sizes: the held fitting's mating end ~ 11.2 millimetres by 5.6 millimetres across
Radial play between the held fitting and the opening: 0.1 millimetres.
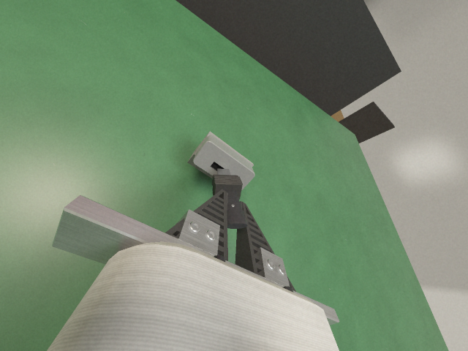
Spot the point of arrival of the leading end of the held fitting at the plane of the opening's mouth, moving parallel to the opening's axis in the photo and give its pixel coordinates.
(222, 170)
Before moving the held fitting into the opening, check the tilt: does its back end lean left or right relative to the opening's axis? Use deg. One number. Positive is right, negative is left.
7
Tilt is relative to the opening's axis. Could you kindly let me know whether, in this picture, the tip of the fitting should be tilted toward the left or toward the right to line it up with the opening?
The tip should be tilted toward the right.
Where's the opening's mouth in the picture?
(217, 167)
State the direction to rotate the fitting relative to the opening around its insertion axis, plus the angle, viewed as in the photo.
clockwise, 31°
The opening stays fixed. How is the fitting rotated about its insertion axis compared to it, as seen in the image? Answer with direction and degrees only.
counterclockwise 31 degrees
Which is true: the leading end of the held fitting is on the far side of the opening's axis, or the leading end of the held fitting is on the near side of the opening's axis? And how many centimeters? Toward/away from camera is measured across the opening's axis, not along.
0.28 cm to the far side
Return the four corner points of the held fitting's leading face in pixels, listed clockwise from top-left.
(217, 168), (228, 169), (227, 173), (216, 173)
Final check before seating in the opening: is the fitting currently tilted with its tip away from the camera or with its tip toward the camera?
It is tilted with its tip 2° toward the camera.
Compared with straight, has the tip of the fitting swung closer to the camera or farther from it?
closer
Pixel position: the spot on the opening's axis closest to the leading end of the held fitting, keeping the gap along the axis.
(217, 168)
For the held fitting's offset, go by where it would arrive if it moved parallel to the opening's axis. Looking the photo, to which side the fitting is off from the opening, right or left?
Right
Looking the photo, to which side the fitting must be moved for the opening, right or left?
Left
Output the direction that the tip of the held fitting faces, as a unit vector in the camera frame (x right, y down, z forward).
[-0.18, -0.48, 0.86]
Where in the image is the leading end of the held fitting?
(222, 171)
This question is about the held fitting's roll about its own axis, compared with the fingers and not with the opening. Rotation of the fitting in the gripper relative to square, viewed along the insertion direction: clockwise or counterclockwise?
Counterclockwise
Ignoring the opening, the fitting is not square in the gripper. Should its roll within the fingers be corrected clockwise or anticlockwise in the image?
Clockwise
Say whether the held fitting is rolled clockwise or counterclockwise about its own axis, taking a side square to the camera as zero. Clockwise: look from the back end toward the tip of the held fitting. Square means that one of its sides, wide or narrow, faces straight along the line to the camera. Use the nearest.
Clockwise
